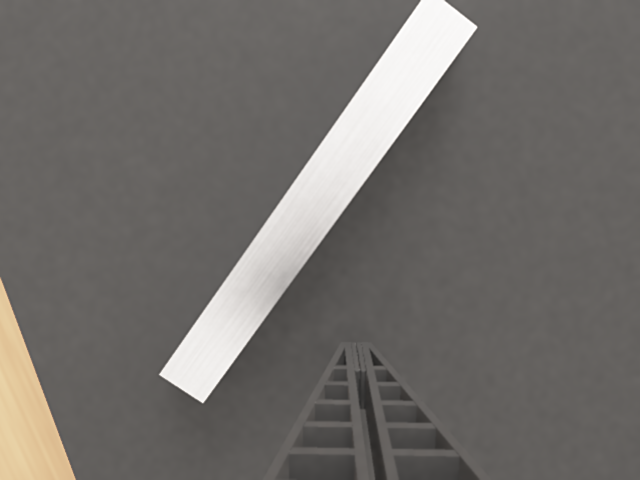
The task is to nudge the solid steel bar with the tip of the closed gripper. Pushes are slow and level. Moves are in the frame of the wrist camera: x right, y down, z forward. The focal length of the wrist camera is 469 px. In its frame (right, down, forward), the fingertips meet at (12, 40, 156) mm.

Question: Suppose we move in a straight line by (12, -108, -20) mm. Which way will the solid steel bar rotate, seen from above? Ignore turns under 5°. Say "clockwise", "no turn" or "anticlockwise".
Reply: anticlockwise
